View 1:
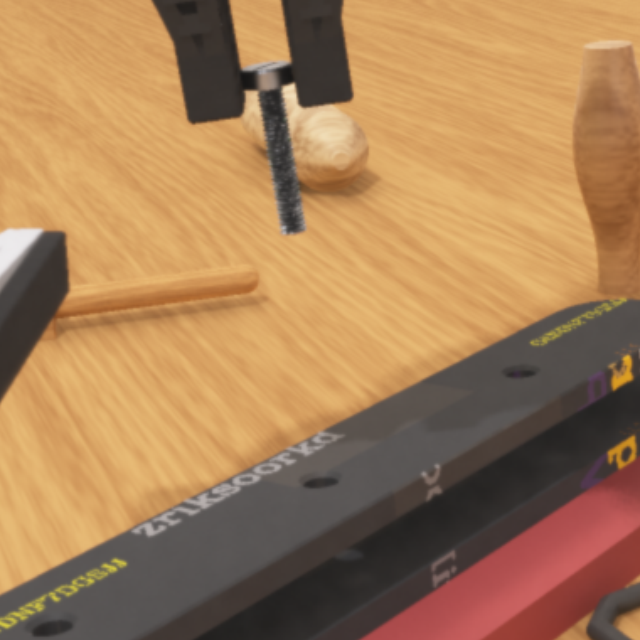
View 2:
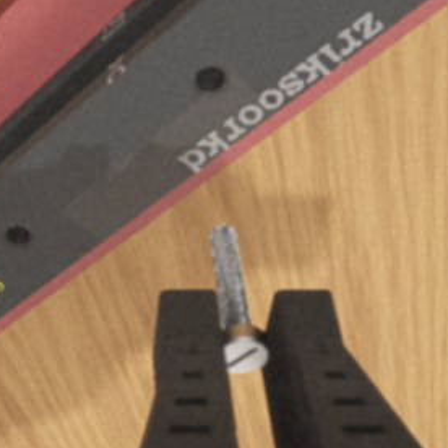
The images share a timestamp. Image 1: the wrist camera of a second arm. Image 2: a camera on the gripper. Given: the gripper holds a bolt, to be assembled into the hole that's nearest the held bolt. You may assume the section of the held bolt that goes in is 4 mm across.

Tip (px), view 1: [293, 231]
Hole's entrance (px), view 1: [320, 479]
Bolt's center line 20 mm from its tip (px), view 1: [270, 95]
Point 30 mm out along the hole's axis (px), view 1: [299, 289]
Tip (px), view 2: [222, 233]
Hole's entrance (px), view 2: [210, 82]
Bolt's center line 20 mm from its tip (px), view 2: [238, 333]
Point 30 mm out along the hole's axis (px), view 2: [220, 194]
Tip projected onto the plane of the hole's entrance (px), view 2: [209, 82]
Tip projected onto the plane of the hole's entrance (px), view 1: [321, 479]

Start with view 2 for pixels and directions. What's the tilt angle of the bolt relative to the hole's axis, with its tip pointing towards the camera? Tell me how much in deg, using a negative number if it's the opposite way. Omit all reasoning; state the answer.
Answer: 1

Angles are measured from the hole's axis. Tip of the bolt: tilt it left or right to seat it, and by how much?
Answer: Right by 3°

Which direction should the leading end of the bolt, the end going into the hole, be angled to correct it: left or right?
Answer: right
